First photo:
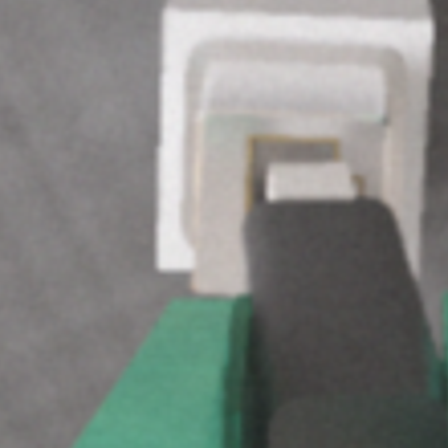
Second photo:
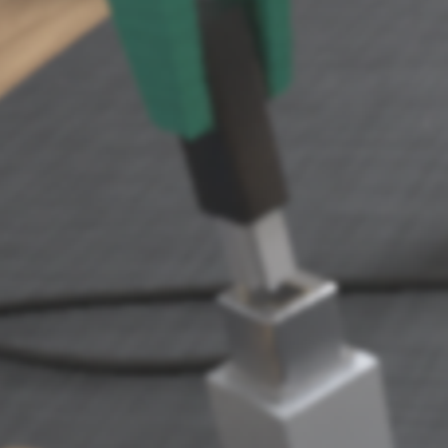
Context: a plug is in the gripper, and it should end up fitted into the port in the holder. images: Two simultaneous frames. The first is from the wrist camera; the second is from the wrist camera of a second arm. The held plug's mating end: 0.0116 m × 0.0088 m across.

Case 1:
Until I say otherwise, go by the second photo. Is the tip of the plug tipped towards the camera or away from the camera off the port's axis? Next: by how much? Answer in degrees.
2° away
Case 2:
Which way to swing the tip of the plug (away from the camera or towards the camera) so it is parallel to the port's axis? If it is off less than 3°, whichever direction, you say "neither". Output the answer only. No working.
neither
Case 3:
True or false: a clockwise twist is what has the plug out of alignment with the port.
False
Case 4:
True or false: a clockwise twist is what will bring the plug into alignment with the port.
True
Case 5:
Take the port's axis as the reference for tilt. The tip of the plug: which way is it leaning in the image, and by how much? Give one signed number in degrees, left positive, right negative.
-3°
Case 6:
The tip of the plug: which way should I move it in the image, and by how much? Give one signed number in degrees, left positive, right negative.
3°
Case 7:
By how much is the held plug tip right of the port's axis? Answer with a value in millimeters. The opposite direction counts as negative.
-1
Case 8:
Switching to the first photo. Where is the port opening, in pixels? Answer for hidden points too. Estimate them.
(290, 207)
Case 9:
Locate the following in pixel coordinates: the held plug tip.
(307, 228)
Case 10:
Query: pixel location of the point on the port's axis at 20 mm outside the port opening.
(287, 287)
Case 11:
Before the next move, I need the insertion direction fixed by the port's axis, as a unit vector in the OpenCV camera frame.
[-0.01, -0.29, 0.96]
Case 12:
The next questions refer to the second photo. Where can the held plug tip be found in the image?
(263, 274)
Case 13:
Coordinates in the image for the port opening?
(274, 290)
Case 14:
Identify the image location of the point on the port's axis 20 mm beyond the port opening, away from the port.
(256, 197)
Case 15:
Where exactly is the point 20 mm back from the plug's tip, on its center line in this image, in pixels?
(238, 182)
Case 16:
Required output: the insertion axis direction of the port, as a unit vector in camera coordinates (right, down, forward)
[0.13, 0.84, 0.53]
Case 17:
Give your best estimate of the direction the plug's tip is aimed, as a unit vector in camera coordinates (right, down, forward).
[0.18, 0.80, 0.57]
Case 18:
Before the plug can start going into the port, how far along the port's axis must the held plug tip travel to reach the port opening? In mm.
4 mm
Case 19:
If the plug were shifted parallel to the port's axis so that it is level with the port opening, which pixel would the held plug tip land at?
(267, 293)
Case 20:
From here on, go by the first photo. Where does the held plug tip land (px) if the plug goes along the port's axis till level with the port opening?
(308, 212)
